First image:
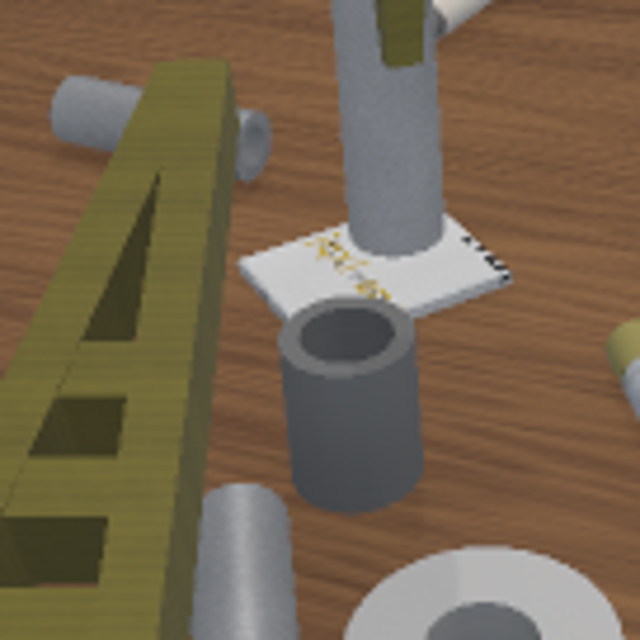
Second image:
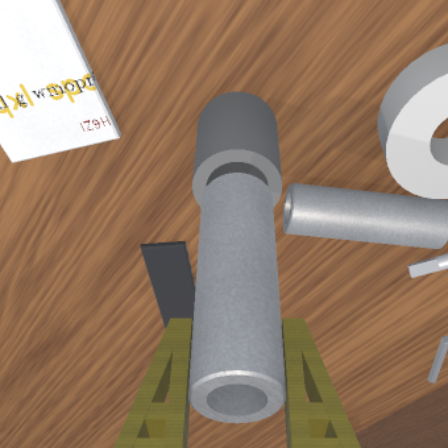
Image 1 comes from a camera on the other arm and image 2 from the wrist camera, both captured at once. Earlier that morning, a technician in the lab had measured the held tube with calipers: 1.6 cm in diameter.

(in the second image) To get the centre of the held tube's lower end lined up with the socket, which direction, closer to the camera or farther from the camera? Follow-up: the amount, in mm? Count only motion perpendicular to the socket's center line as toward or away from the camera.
10 mm farther

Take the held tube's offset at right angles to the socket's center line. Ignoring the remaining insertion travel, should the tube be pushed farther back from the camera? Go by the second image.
Yes.

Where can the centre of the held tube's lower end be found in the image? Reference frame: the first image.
(397, 231)

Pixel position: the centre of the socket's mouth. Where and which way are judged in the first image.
(346, 334)

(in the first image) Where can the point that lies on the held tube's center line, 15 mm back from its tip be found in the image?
(392, 152)

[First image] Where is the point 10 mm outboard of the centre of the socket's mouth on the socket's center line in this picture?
(342, 284)

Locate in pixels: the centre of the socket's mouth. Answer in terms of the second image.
(237, 188)

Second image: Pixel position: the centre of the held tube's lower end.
(237, 202)

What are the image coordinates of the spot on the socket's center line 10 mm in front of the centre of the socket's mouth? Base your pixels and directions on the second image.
(237, 213)

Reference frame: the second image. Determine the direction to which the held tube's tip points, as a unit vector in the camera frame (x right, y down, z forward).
[0.00, -0.75, 0.66]

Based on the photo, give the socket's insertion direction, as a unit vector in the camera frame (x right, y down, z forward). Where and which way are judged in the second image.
[0.00, -0.75, 0.66]

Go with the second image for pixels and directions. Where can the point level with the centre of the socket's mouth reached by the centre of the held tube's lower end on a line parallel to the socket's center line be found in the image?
(237, 155)

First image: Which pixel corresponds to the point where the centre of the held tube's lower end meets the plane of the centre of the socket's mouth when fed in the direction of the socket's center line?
(403, 323)
